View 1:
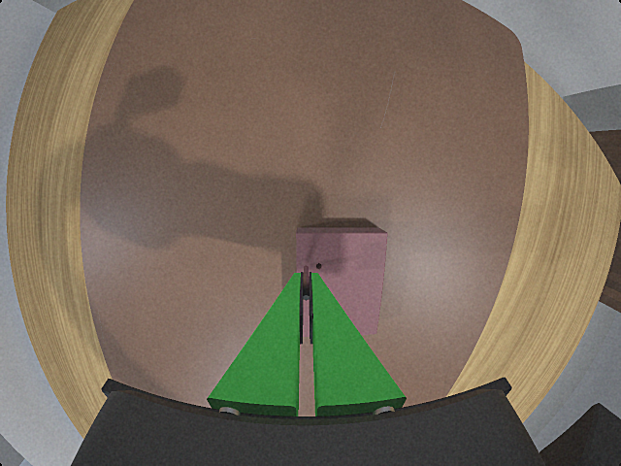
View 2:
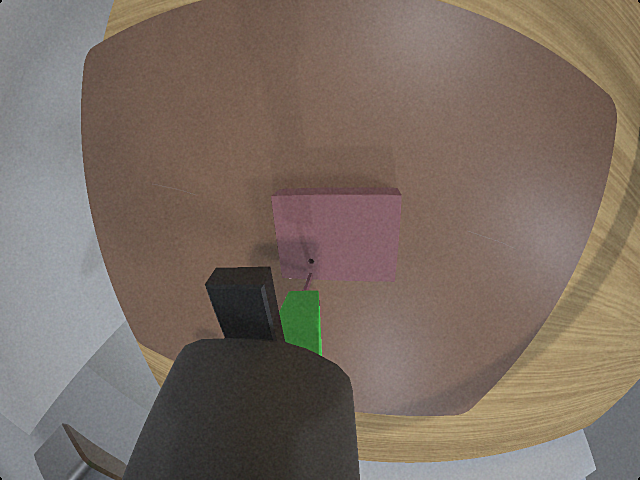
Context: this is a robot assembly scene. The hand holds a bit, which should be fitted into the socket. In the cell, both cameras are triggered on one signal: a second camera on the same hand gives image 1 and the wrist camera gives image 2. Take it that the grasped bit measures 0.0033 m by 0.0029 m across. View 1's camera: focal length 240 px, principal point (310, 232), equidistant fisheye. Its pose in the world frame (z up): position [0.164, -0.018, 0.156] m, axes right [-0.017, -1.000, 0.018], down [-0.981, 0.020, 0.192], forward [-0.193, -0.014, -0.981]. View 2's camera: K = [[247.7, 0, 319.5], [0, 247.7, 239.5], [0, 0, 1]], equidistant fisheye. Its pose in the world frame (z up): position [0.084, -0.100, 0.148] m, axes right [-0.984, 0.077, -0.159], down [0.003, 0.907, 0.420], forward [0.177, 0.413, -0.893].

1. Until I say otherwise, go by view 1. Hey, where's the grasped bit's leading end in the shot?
(306, 267)
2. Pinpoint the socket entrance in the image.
(319, 266)
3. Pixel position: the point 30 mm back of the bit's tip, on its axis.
(306, 288)
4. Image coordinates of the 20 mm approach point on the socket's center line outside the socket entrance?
(321, 278)
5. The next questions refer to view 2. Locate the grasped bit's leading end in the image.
(311, 274)
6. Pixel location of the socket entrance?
(310, 261)
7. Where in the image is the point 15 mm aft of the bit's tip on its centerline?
(306, 288)
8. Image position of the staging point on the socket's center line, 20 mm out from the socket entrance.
(303, 279)
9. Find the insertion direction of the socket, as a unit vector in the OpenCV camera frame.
[0.16, -0.42, 0.89]
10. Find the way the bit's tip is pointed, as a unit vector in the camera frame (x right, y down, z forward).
[0.16, -0.42, 0.89]
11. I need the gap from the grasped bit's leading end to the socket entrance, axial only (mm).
3 mm
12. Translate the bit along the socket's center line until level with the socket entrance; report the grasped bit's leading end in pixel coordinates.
(311, 272)
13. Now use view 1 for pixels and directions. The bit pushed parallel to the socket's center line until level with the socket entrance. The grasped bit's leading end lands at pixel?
(306, 266)
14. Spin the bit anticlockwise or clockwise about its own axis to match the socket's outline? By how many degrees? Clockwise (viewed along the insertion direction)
Hard to tell from this view: somewhere between 24 deg clockwise and 21 deg anticlockwise. I'd look again from closer, or from another side.
